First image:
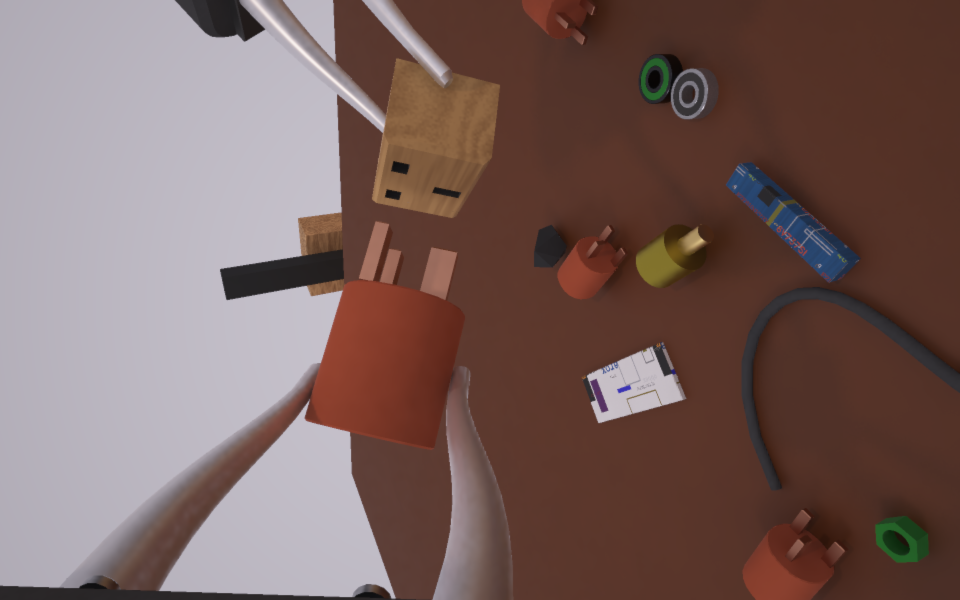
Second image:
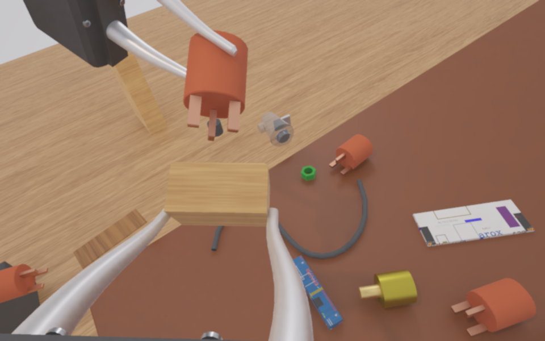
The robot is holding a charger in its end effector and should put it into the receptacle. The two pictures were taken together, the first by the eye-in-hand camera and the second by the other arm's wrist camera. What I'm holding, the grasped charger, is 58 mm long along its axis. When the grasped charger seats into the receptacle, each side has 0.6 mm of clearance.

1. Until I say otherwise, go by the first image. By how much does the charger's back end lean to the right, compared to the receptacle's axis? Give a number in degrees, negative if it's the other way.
-7
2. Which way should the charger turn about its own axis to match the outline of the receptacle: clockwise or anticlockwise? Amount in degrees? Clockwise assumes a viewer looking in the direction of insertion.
Clockwise, 16 deg
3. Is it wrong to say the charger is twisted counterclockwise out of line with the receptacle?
No
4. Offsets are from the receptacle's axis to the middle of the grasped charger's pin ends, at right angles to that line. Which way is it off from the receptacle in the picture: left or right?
Right
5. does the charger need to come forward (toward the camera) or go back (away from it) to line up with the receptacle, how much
back, 11.0 mm
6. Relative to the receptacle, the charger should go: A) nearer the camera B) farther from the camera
B
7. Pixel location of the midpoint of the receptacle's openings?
(424, 188)
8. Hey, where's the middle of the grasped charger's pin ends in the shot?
(421, 245)
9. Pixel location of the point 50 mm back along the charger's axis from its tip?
(377, 408)
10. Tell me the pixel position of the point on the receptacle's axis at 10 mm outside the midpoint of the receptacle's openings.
(420, 215)
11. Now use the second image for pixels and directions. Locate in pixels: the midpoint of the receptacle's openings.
(227, 172)
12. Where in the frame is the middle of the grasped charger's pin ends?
(212, 134)
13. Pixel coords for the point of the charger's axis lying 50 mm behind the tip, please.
(218, 59)
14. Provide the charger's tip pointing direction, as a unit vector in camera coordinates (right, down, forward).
[-0.03, 0.97, -0.25]
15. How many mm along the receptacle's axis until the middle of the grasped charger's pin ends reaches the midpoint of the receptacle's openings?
23.8 mm
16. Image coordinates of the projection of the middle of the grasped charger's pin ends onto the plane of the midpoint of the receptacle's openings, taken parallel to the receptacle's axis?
(208, 172)
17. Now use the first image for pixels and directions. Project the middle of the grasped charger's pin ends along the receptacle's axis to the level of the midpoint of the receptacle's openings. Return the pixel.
(431, 174)
